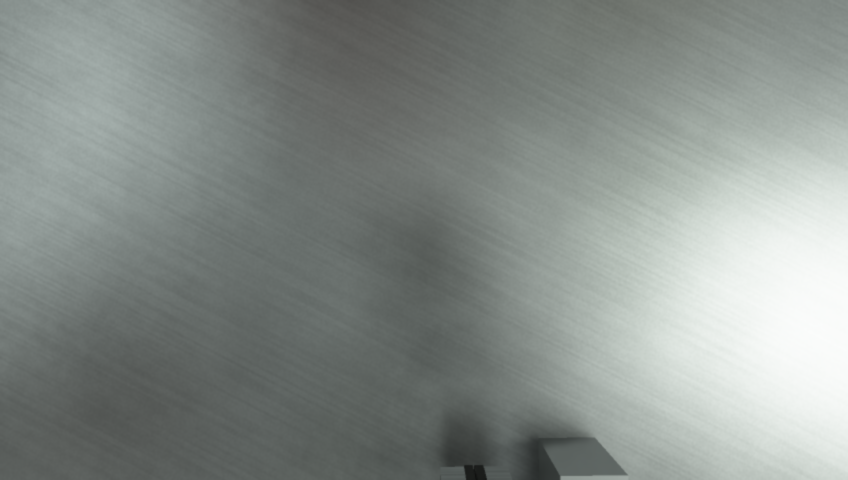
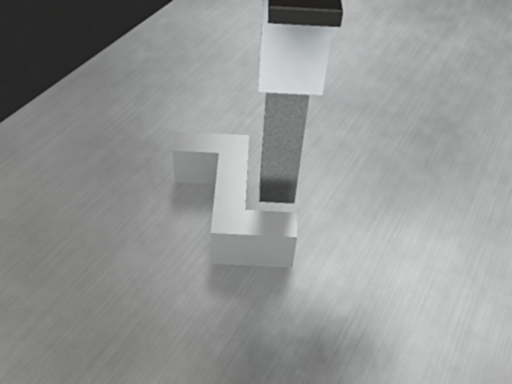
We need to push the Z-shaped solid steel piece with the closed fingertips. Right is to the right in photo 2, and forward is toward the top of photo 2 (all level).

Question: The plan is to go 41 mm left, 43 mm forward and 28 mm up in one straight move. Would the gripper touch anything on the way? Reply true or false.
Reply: true
